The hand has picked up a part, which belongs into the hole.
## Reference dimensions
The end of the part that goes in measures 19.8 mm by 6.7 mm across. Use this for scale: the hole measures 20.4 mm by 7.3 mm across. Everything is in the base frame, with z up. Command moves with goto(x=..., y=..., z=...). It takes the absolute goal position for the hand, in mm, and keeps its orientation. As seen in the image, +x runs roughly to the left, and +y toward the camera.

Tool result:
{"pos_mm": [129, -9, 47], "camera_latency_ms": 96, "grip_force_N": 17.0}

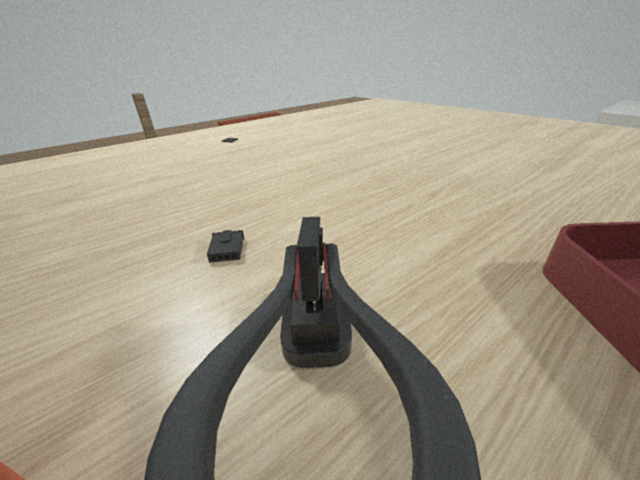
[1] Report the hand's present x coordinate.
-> 129 mm
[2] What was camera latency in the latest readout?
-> 96 ms
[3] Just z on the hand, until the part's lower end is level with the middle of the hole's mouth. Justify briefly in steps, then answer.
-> Now at [129, -9, 47]
Move by [0, 0, -10]
x: 129 + 0 = 129
y: -9 + 0 = -9
z: 47 - 10 = 37
So: goto(x=129, y=-9, z=37)
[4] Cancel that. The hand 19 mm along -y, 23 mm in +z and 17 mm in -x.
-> goto(x=112, y=-28, z=70)
